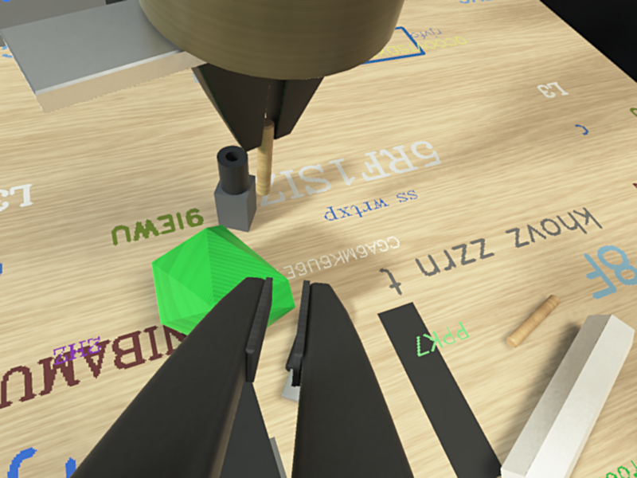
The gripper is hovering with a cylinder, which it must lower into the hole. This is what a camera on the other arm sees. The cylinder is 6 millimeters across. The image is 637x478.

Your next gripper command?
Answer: Shift the cylinder 12.8 mm to the left and 21.9 mm away from the viewer. Then push it straight in.
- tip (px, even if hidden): [263, 191]
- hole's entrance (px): [232, 156]
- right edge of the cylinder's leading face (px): [268, 191]
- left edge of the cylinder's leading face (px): [258, 191]
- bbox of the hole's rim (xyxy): [225, 151, 239, 161]
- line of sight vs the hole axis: 45°
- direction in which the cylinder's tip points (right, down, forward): [-0.13, 0.54, 0.83]
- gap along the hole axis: 0.2 mm
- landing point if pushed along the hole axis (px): [263, 191]
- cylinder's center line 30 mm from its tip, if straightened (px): [262, 140]
